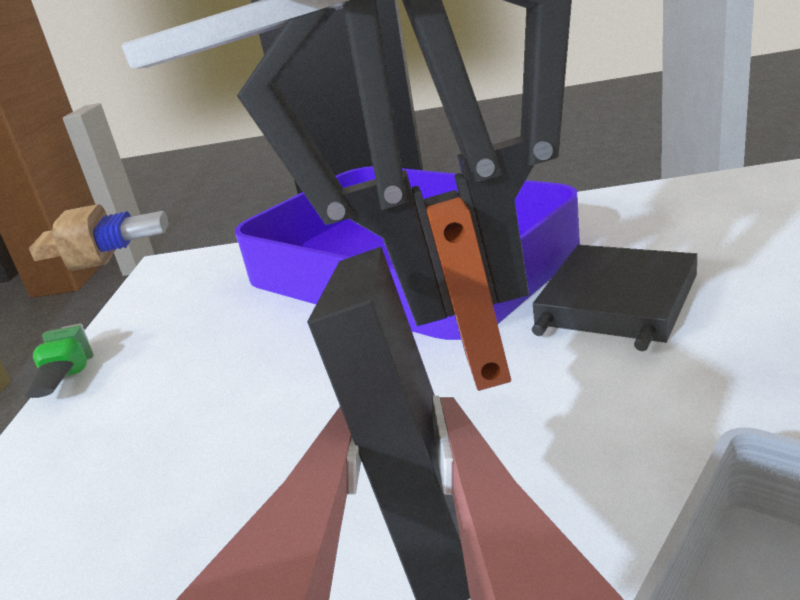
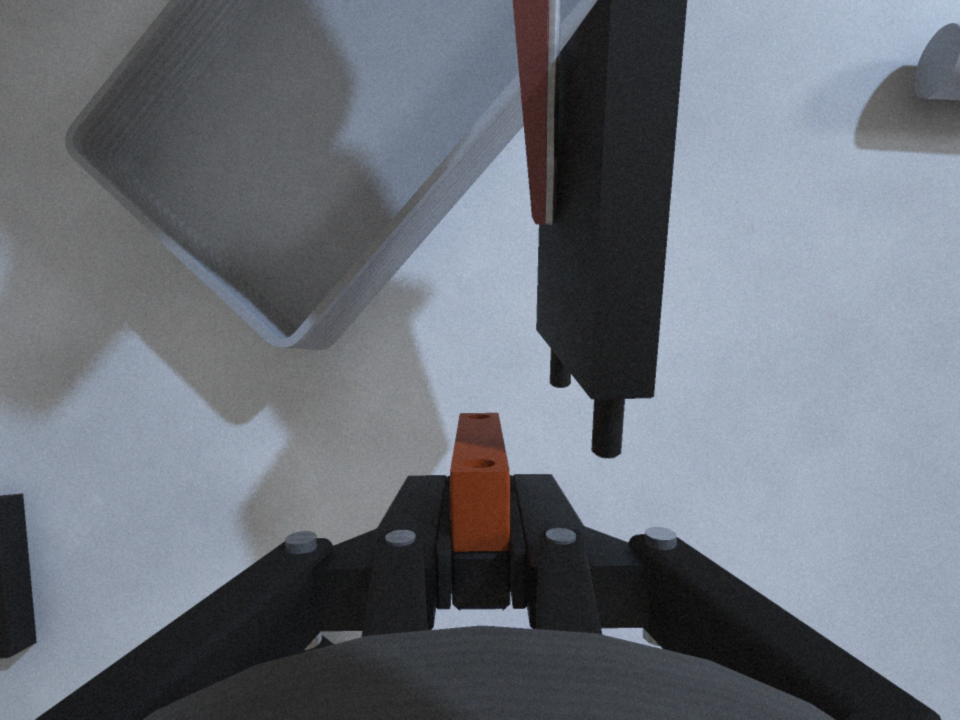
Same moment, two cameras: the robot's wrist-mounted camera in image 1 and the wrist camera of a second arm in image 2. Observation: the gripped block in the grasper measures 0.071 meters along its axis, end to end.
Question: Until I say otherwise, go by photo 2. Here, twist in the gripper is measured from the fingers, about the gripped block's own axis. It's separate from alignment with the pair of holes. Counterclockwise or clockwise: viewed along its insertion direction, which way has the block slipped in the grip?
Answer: It has slipped counterclockwise in the grip.

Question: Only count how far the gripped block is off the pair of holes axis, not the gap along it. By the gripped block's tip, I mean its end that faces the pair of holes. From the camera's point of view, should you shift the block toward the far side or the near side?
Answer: The near side

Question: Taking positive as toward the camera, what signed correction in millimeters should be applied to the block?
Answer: +5.0 mm

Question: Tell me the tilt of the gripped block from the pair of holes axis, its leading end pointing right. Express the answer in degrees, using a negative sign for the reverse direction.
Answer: -1

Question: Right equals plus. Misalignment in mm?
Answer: 20.7 mm

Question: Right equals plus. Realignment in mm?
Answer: -20.7 mm

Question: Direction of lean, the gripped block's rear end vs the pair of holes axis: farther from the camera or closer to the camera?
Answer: closer

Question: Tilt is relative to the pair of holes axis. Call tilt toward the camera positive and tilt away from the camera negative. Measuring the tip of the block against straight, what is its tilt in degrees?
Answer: -9°

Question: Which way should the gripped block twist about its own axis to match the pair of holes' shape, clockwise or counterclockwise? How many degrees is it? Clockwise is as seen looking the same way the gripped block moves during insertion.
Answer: clockwise, 3 degrees

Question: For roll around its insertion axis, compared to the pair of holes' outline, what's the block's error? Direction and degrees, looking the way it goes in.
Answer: Counterclockwise 3°
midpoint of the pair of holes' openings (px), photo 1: [473, 304]
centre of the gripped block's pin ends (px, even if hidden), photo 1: [398, 343]
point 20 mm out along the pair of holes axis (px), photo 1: [486, 336]
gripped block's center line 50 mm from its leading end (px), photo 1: [397, 416]
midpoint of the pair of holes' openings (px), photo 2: [479, 435]
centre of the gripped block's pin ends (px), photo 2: [579, 414]
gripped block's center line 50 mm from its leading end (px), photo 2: [591, 163]
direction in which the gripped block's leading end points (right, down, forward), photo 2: [0.00, 0.97, 0.25]
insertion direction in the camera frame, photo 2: [0.01, 1.00, 0.09]
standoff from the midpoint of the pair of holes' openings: 3.7 mm
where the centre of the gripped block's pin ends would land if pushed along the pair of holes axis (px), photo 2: [579, 431]
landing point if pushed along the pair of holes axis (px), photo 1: [397, 337]

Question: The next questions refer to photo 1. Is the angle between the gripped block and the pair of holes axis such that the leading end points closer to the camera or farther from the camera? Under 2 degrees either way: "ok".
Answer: farther

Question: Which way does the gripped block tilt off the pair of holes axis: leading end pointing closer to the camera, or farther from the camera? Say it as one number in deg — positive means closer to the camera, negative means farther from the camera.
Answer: -9
